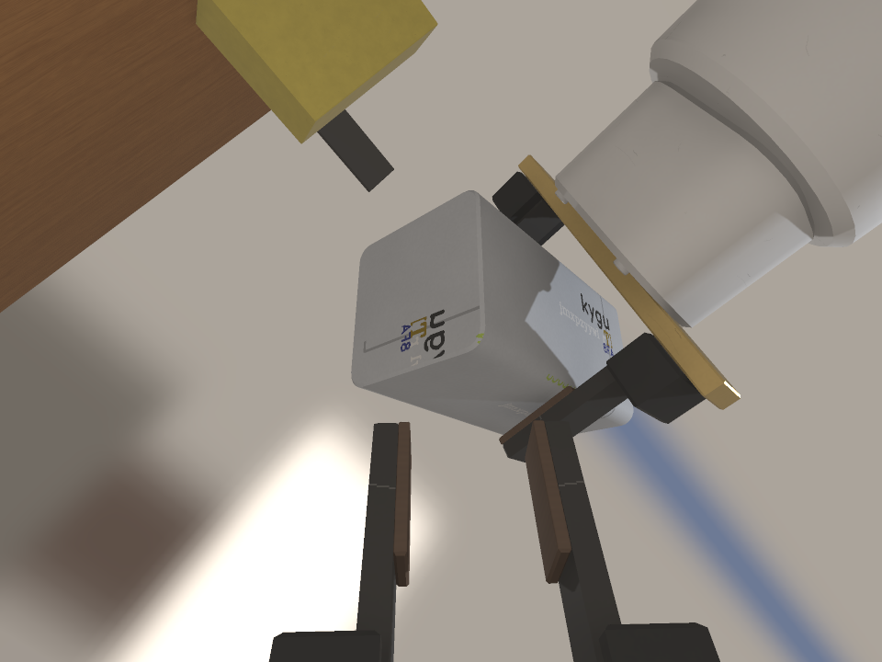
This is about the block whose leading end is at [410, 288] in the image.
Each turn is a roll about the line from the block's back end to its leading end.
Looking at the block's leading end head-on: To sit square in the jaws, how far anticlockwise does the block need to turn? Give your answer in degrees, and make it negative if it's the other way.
24
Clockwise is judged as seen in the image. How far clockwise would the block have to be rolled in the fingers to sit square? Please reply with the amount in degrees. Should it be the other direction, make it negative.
-24
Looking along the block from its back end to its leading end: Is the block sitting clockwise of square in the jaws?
no
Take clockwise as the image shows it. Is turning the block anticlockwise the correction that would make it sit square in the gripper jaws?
yes
